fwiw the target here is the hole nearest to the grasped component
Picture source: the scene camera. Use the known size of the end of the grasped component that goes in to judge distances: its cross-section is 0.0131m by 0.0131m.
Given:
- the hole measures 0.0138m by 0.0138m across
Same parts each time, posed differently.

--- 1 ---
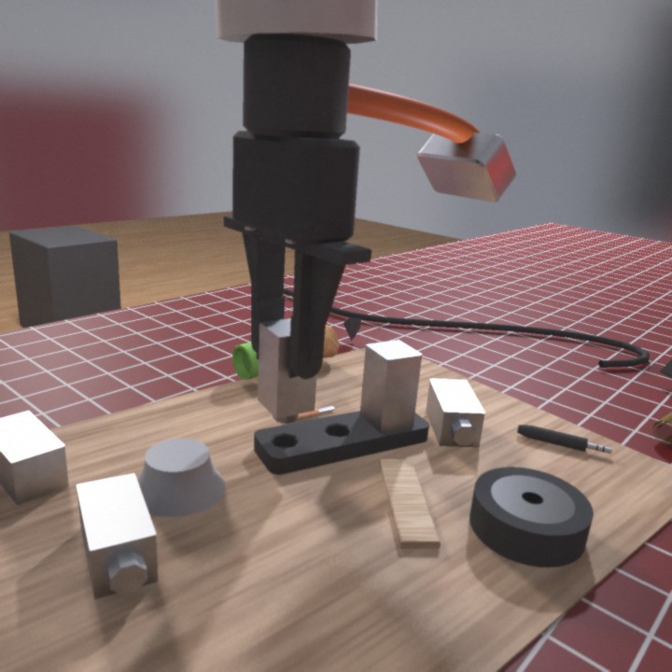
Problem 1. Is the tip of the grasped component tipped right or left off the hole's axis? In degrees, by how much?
0°
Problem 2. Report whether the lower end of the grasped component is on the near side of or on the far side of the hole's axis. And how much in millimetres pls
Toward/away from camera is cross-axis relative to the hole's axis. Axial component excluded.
Far side, 6.2 mm
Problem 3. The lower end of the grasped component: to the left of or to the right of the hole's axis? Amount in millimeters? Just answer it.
Left, 0.2 mm

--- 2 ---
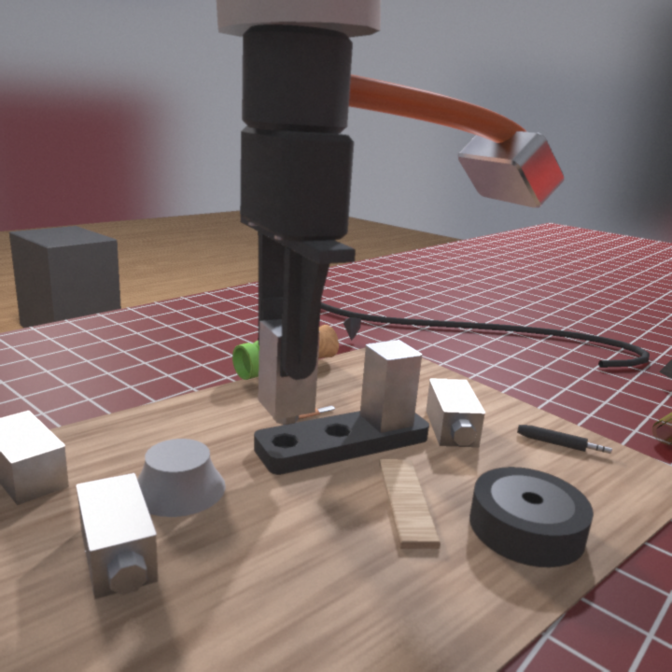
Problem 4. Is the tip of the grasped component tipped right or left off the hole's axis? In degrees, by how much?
0°
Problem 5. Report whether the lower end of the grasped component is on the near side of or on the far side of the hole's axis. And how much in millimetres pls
0.0 mm
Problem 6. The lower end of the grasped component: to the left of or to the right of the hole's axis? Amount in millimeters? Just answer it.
0.0 mm

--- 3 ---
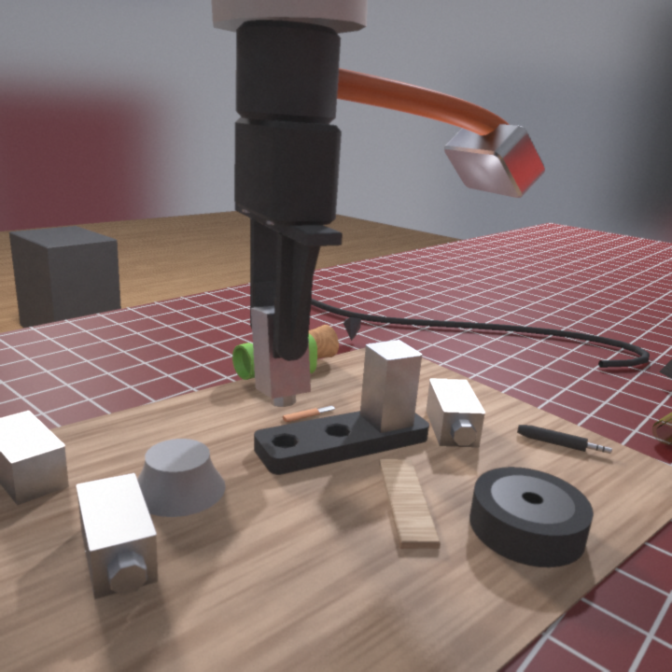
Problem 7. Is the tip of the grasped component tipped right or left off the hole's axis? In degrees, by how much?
Right, 5°
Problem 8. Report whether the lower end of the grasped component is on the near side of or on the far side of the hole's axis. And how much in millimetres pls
Far side, 10.7 mm
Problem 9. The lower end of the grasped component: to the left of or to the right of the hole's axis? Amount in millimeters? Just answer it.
Left, 1.6 mm
